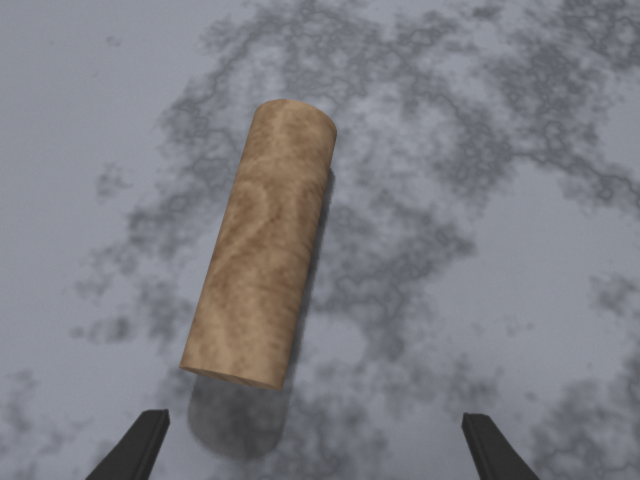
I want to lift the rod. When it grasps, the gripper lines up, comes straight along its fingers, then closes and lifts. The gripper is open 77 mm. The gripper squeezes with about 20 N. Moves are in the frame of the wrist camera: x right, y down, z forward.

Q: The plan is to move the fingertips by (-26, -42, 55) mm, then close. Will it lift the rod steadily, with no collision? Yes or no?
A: No
